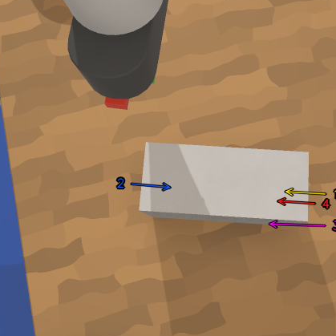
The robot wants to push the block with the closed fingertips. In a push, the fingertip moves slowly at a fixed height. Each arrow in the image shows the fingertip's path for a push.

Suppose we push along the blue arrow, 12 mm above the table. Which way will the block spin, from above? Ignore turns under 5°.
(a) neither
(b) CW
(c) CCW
a
